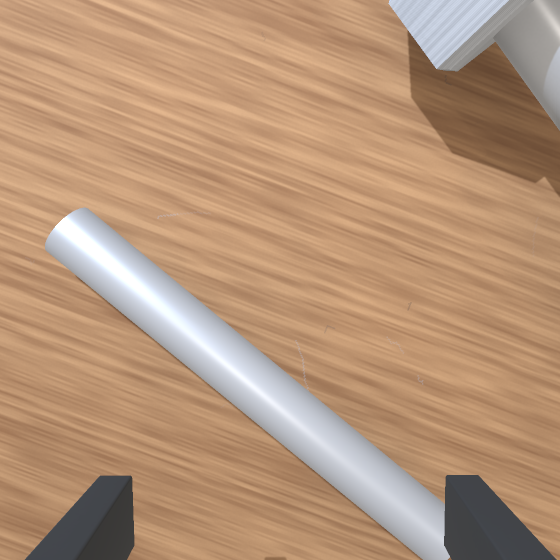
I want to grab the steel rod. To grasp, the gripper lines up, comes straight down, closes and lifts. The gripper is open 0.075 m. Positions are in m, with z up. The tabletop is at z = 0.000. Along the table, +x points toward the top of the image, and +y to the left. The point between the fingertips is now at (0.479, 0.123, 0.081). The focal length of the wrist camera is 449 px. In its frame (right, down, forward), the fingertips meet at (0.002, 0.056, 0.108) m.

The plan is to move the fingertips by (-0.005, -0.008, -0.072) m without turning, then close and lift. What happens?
It swings in the fingers, since they grip too far from its center of mass.

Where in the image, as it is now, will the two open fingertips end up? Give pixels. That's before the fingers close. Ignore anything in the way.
(214, 419) and (401, 418)

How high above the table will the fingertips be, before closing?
0.009 m
